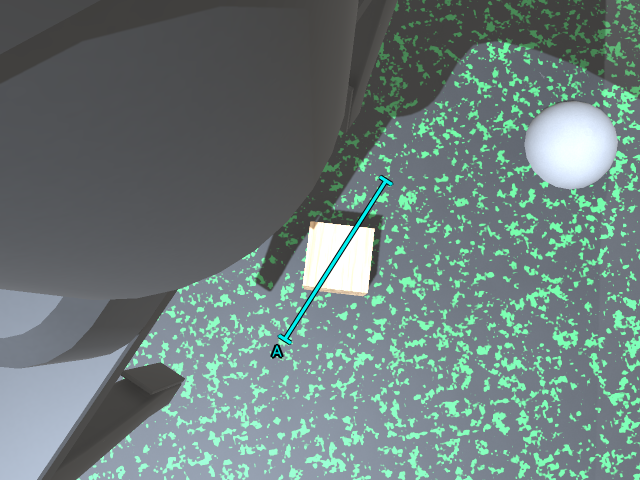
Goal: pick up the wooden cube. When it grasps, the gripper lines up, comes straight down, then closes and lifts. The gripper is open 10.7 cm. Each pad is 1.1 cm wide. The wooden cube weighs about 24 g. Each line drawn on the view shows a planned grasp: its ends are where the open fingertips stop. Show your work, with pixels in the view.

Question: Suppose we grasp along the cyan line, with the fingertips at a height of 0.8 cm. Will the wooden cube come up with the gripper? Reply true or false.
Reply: Open fingertips: (284, 339) and (385, 180)
Way in: clear.
The fingers overlap it by 2.6 cm from their tips.
Width at the pads: 4.1 cm
Once gripped, the pads press on it about 15° from head-on.
Weight: about 24 g
Center of mass: (337, 260), 0.2 cm horizontally from the middle of where it's gripped
The pads can hold that.
Answer: true
